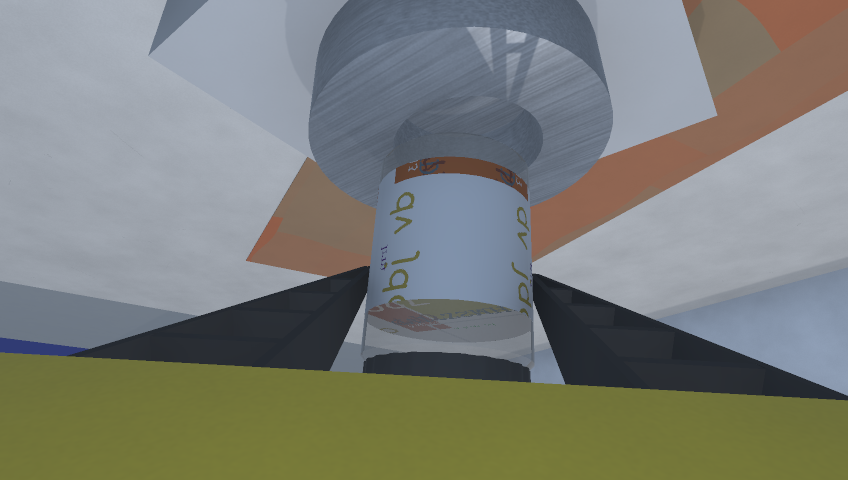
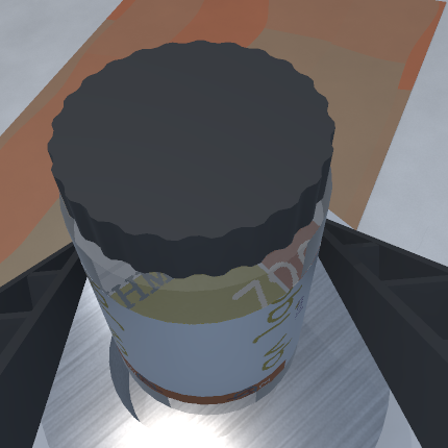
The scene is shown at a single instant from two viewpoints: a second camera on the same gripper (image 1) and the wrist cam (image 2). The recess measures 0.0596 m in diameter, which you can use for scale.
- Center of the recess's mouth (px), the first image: [467, 148]
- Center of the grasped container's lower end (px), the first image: [454, 173]
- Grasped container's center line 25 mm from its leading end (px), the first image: [451, 230]
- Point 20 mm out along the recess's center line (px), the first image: [469, 191]
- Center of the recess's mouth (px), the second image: [194, 345]
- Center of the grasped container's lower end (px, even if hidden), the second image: [207, 324]
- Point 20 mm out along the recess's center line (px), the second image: [186, 322]
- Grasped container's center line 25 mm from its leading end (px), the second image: [203, 286]
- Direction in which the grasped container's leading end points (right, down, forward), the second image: [0.08, 0.63, 0.77]
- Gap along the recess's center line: 9.4 mm
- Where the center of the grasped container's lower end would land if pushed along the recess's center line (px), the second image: [210, 334]
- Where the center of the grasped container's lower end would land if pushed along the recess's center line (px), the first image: [453, 154]

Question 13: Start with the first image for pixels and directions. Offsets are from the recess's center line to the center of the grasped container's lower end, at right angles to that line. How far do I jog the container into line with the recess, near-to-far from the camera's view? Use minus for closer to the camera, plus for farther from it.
-2.8 mm

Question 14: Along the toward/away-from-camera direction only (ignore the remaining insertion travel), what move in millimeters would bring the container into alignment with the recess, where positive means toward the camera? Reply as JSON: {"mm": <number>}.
{"mm": 2.8}

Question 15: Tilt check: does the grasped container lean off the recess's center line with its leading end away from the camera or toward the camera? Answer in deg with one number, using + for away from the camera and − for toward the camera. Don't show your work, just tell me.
-3

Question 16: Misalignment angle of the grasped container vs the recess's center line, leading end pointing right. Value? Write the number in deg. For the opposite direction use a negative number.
4
